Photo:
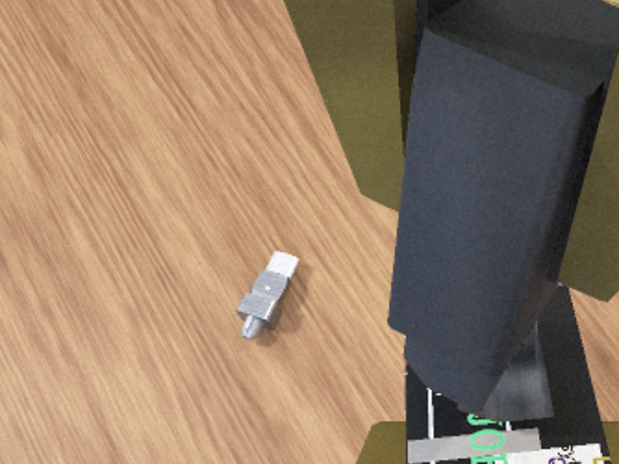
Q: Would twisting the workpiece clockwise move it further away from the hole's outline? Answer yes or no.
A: Yes
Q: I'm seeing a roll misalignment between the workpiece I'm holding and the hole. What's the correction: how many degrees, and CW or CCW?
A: 30° CCW
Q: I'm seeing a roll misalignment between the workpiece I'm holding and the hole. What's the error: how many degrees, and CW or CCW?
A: 30° CW
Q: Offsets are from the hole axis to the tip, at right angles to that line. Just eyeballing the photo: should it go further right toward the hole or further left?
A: It should go further right.
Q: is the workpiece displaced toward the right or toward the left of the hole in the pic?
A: toward the left
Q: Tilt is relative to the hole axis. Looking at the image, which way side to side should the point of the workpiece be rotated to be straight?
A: Right
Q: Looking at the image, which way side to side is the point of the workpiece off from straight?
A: Left
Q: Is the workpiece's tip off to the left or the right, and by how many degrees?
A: The left, 14°
